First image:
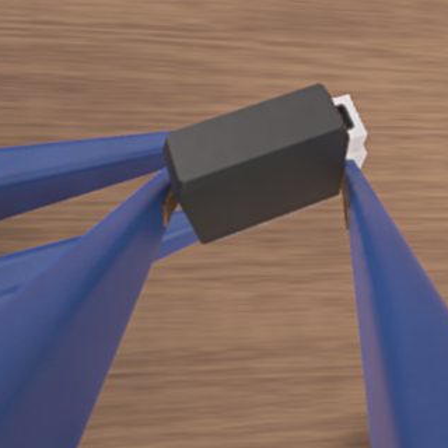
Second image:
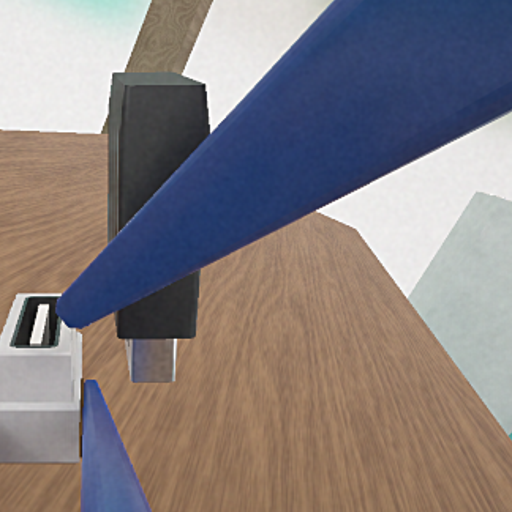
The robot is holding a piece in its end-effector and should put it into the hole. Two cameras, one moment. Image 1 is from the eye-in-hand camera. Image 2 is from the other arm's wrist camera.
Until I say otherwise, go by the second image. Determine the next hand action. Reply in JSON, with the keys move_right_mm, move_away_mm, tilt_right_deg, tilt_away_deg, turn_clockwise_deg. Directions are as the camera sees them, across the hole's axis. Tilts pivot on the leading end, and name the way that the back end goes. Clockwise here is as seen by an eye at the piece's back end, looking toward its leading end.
{"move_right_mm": -21.0, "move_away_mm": 17.3, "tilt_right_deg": 1, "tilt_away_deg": 5, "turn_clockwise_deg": 1}
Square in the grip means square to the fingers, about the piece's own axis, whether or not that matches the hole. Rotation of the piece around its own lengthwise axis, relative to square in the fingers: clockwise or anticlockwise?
anticlockwise
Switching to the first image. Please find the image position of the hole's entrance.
[299, 129]
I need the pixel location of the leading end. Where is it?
[266, 210]
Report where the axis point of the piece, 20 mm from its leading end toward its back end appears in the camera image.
[262, 181]
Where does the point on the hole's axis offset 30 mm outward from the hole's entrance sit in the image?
[309, 71]
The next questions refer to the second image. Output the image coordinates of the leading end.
[144, 342]
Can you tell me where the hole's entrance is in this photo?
[39, 319]
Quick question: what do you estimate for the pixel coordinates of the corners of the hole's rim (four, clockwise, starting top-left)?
[28, 297], [61, 297], [54, 346], [13, 346]
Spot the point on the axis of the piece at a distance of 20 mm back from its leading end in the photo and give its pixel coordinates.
[147, 240]
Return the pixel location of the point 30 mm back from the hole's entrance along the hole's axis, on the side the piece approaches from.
[35, 177]
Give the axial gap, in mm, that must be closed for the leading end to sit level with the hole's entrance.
1.5 mm
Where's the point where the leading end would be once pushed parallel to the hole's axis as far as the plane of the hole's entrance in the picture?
[143, 349]
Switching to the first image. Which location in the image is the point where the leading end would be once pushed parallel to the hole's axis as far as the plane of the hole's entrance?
[266, 212]
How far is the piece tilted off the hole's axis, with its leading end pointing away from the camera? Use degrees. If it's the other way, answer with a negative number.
1.8
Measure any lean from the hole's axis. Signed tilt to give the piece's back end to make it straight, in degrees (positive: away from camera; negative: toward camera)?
+1.8°
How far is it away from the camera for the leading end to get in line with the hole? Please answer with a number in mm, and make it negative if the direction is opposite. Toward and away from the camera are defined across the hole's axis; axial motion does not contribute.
26.6
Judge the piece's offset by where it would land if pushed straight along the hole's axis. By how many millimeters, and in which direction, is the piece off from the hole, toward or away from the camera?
26.6 mm toward the camera
